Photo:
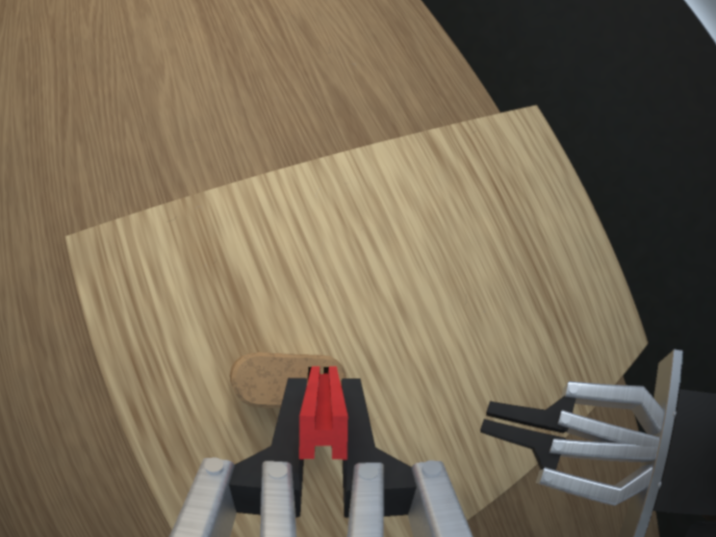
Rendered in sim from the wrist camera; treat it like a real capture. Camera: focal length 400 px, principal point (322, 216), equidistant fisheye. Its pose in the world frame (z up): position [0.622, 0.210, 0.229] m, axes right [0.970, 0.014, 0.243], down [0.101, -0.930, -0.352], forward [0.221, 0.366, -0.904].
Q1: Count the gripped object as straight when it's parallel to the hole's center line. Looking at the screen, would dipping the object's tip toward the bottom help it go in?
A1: Yes

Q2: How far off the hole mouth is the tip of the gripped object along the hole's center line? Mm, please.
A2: Hard to tell when looking along the axis: probably 0 to 15 mm. A side view would help.

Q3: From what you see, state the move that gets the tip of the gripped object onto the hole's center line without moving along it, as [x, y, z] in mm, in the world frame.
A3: [0.0, -0.7, 0.0]

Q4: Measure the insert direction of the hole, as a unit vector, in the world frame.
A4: [0.00, 0.00, -1.00]
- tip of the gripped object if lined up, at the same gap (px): (324, 379)
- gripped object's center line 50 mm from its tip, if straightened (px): (363, 382)

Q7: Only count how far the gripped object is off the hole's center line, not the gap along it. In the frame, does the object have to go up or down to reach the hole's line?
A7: It has to go down in the frame.

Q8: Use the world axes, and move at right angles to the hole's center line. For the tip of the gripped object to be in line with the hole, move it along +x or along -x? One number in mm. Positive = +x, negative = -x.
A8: 0
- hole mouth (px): (320, 379)
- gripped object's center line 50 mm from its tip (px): (323, 403)
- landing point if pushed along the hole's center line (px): (320, 377)
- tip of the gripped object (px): (324, 378)

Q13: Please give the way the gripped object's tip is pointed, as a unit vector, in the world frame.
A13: [0.25, 0.14, -0.96]
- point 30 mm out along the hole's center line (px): (338, 381)

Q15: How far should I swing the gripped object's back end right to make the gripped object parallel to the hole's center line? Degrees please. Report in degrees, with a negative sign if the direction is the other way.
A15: 14

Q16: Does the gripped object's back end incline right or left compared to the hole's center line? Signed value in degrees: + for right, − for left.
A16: -14
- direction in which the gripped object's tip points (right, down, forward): [0.01, 0.24, 0.97]
